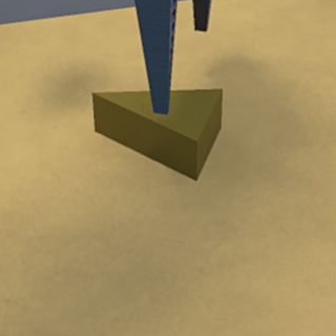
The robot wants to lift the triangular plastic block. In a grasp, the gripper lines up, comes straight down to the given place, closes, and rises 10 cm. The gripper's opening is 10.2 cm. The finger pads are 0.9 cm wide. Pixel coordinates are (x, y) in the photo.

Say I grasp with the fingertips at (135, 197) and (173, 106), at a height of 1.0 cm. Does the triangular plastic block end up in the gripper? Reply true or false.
true
